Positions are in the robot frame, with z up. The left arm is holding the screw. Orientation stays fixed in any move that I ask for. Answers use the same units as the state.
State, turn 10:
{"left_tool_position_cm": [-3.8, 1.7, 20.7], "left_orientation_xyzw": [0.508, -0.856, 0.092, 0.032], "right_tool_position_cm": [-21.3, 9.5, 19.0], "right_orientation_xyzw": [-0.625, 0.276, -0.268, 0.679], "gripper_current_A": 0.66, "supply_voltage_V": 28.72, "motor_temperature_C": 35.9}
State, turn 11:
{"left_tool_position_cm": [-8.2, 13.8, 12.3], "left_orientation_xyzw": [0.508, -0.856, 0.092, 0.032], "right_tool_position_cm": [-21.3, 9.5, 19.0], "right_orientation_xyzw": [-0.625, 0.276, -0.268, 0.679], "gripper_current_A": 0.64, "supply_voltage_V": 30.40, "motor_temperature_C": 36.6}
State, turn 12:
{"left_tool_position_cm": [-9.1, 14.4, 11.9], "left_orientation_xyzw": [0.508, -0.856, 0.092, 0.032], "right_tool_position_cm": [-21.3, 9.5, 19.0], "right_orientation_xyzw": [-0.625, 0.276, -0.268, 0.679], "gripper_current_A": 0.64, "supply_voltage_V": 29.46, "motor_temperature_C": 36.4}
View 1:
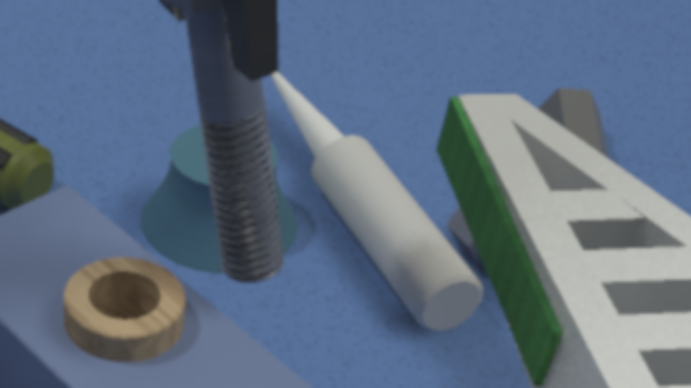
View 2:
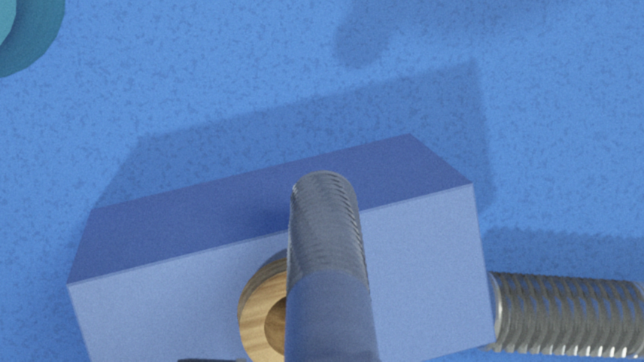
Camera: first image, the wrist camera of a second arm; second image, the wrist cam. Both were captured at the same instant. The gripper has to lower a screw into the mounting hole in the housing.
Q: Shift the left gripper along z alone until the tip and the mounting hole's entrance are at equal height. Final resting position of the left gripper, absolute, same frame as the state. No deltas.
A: [-9.1, 14.4, 11.8]
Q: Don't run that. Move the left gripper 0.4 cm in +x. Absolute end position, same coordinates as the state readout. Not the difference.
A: [-8.7, 14.4, 11.9]
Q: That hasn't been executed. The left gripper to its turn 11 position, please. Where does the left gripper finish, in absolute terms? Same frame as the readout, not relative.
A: [-8.2, 13.8, 12.3]
